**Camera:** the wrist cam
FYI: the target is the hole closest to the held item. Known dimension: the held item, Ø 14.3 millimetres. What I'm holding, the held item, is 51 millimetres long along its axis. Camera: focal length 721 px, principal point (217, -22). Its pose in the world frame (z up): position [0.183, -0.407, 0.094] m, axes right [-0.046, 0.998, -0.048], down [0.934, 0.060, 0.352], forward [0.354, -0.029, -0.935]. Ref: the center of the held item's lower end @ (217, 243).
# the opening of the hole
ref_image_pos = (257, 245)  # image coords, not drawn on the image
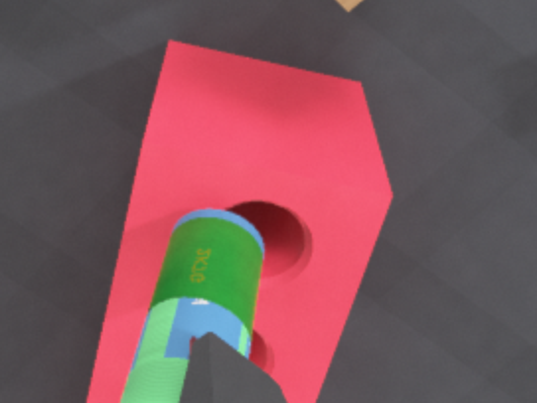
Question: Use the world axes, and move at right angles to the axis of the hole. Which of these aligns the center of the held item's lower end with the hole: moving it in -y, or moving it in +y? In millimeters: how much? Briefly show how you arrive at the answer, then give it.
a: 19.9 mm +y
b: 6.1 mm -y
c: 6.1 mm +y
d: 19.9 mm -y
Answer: Move right ≈ 6.1 mm, along [-0.03, 1.00, 0.00]
Move away from the camera ≈ 1.1 mm, along [1.00, 0.03, 0.00]
y: 6.1 × 1.0 + 1.1 × 0.03 = 6.1 mm
Answer: c
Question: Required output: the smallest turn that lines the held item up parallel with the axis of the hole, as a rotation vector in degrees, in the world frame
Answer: [-7, -6, 0]
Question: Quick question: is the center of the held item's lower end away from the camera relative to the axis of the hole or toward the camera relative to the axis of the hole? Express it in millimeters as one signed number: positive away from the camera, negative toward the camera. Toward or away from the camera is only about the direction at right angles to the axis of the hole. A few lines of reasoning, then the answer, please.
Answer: Tip at (217, 243), hole at (257, 245)
Gap along the axis ≈ 1.1 mm
Pushed straight in, it lands at (217, 238)
Its miss has a component of 5.8 px toward the camera
Scale that way ≈ 5.27 px/mm
Offset = 5.8 / 5.27 = 1.1 mm
Answer: -1.1
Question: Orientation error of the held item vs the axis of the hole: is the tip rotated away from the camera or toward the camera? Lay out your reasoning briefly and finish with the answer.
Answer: If it were straight, the held item would be seen about 41° from end-on
It's seen about 47° from end-on
Its back end leans 47 - 41 = 6° away from the camera, so its tip points toward the camera
Answer: toward
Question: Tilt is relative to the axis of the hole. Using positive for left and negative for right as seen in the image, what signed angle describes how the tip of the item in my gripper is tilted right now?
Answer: -7°
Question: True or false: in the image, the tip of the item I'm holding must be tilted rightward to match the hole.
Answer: False
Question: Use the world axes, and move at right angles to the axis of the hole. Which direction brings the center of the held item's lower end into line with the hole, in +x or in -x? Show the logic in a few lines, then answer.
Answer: Move right ≈ 6.1 mm, along [-0.03, 1.00, 0.00]
Move away from the camera ≈ 1.1 mm, along [1.00, 0.03, 0.00]
x: 6.1 × -0.03 + 1.1 × 1.0 = 0.9 mm
Answer: +x
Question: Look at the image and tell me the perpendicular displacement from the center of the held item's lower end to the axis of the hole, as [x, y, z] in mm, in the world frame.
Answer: [0.9, 6.2, 0.0]
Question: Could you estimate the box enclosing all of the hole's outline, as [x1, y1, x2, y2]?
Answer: [209, 206, 305, 283]
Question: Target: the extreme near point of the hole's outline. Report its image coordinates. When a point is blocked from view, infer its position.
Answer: (259, 206)
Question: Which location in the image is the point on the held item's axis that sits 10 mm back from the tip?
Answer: (205, 297)
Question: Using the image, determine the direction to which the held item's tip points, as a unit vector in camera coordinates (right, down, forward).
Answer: [0.17, -0.43, 0.89]
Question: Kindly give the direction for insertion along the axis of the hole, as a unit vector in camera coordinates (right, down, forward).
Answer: [0.05, -0.35, 0.93]
